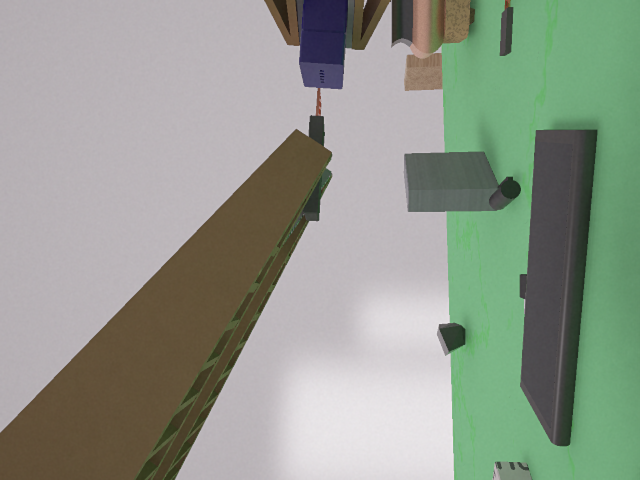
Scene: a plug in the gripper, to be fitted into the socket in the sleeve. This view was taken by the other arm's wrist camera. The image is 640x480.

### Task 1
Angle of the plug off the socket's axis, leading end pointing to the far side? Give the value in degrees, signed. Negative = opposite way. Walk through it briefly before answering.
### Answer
If it were straight, the plug would be seen about 74° from end-on
It's seen about 68° from end-on
Its tail end leans 74 - 68 = 6° to the near side, so its leading end points to the far side
Answer: 6
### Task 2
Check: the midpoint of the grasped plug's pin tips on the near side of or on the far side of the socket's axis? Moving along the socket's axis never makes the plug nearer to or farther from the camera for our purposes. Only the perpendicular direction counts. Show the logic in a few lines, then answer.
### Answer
Leading end at (319, 96), socket at (322, 76)
Gap along the axis ≈ 10.7 mm
Pushed straight in, it lands at (322, 55)
Its miss has a component of 20.7 px to the near side
Scale that way ≈ 1.22 px/mm
Offset = 20.7 / 1.22 = 17.0 mm
Answer: Near side
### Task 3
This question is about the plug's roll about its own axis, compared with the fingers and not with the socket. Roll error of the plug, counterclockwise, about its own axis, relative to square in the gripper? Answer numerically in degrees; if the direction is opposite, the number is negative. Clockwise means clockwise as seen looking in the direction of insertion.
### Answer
0
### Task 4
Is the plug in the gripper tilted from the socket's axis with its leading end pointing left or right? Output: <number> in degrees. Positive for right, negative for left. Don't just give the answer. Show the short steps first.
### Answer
Leading end at (319, 96)
30 mm back along its center line: (312, 207)
If it were straight, that would be at (311, 209)
The difference has a component of 1.0 px right
At about 3.81 px/mm, that's 1.0 / 3.81 = 0.3 mm
Its tail end leans asin(0.3 / 30) = 1° that way, so its leading end points left
Answer: -1
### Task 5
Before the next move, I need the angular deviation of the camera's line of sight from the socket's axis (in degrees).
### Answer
72
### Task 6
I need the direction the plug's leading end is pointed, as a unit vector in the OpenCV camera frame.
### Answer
[0.06, -0.99, 0.10]
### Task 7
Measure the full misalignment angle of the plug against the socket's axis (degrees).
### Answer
6
